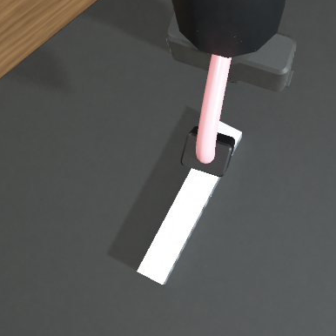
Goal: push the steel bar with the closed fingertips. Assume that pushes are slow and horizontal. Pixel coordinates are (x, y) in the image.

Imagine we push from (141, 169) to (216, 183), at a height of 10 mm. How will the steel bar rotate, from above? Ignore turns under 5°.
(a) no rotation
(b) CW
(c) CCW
b

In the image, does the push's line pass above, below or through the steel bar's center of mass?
Above it
